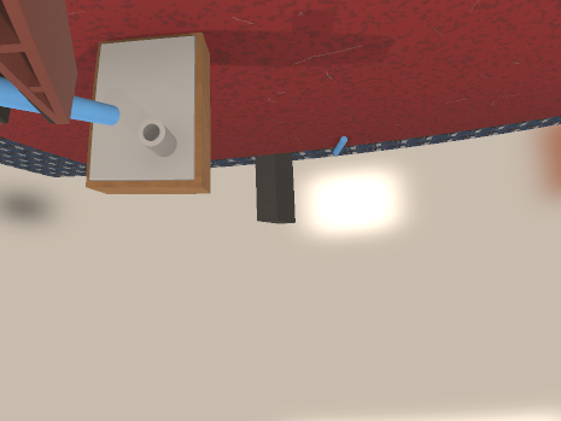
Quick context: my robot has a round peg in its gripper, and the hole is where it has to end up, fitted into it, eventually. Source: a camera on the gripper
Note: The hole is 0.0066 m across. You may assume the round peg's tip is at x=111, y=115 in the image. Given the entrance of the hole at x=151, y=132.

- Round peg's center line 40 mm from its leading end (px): x=19, y=95
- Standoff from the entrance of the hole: 26.4 mm
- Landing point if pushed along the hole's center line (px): x=137, y=136
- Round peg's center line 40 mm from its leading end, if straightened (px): x=49, y=62
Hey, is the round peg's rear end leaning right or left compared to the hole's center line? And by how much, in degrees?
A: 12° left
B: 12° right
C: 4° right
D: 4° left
A
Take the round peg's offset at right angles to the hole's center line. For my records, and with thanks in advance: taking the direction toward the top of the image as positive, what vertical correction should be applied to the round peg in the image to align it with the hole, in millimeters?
+1.5 mm
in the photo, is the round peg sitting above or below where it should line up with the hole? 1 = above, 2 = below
2
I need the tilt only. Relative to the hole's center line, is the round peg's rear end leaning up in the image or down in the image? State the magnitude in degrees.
Down, 10°
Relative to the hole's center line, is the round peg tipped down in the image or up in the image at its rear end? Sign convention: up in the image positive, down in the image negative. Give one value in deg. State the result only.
-10
